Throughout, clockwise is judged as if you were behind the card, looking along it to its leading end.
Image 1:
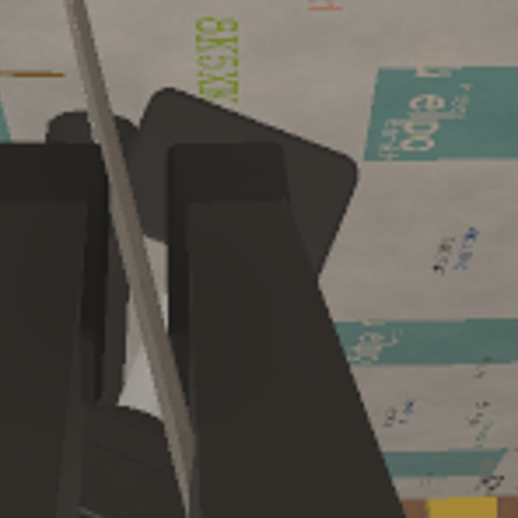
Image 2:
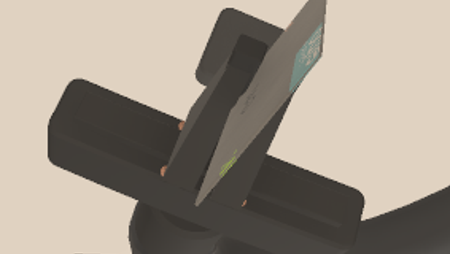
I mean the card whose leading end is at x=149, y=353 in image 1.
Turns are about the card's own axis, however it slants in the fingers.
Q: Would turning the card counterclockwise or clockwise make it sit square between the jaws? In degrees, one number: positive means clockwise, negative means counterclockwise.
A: +13
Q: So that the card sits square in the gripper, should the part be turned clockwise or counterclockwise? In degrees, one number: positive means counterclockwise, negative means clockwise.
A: -13
